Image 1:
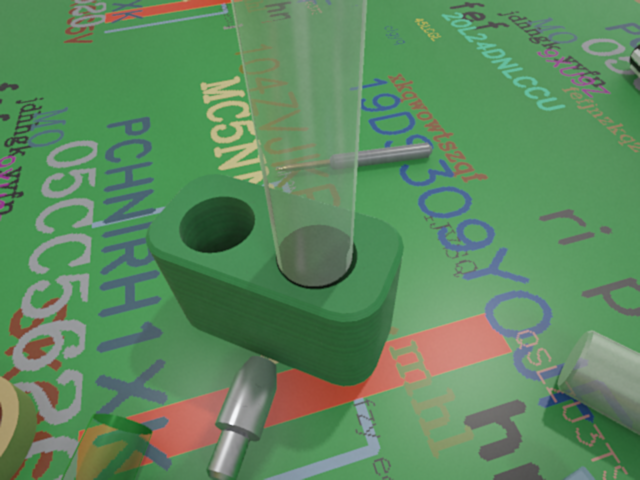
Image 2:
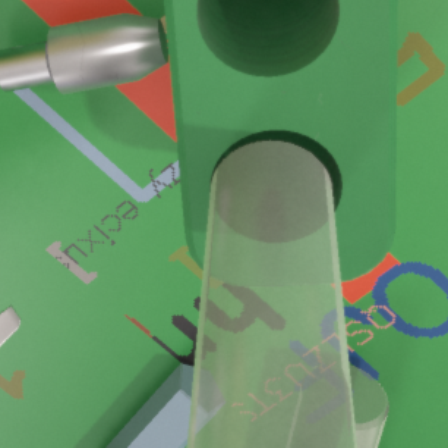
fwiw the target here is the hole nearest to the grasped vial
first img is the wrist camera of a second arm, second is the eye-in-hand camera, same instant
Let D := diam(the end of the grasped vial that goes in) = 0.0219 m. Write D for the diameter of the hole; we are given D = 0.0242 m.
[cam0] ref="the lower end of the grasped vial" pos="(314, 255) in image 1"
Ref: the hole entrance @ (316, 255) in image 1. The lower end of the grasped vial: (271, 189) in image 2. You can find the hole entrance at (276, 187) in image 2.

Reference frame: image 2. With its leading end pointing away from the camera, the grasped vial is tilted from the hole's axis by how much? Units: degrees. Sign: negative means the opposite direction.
-2
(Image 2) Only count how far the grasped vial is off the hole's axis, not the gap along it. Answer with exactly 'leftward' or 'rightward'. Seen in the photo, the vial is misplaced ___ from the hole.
leftward
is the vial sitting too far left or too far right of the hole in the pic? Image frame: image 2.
too far left
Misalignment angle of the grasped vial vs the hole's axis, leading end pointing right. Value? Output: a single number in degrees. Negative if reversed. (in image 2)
2
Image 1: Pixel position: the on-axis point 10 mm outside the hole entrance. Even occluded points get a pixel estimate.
(314, 233)
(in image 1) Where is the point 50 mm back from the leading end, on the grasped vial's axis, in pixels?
(306, 115)
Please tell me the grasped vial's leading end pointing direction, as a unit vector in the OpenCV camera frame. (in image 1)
[0.02, 0.60, 0.80]
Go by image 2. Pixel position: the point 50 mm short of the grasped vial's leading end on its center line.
(271, 408)
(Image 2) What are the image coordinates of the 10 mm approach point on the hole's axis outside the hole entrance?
(278, 220)
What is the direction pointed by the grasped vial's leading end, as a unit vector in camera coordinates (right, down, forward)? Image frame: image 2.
[0.04, -0.42, 0.91]
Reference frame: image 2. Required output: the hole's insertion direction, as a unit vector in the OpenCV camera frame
[0.01, -0.38, 0.92]
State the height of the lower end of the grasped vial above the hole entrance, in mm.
1 mm
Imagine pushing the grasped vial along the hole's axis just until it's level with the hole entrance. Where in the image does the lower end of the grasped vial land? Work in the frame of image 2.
(271, 187)
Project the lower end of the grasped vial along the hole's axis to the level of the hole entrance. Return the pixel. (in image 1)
(314, 257)
